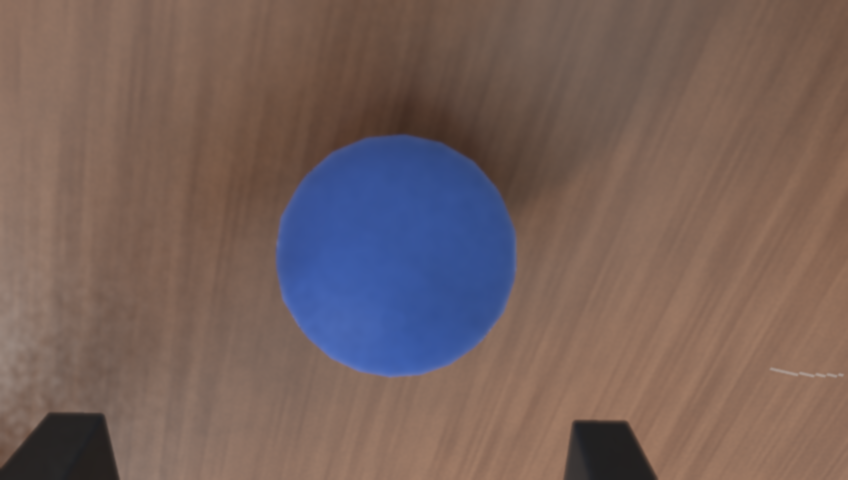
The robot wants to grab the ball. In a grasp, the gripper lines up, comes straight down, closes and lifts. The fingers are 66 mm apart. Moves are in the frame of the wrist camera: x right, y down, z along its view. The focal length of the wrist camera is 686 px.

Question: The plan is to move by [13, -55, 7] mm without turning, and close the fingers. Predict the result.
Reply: A finger catches its edge, and pushes it aside.
